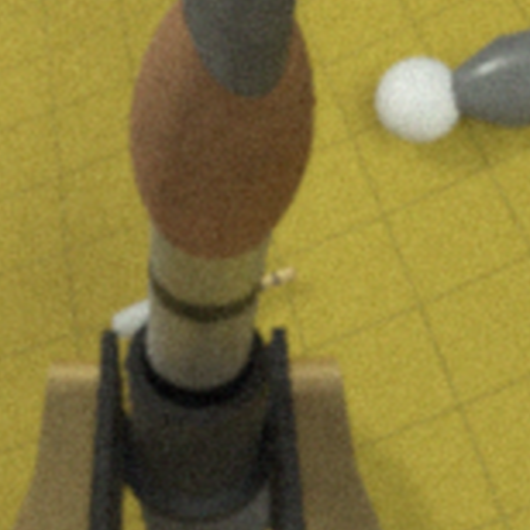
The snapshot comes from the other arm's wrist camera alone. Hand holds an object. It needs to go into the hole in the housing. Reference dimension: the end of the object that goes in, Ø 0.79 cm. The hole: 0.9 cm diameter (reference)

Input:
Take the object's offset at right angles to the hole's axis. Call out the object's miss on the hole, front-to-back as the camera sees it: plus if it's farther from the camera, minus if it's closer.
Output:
+0.6 mm

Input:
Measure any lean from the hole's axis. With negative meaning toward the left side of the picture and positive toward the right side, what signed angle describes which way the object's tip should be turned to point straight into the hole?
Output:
+2°

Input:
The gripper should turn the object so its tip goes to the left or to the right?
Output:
So the tip goes to the right.

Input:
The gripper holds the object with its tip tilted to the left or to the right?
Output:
The tip is tilted to the left.
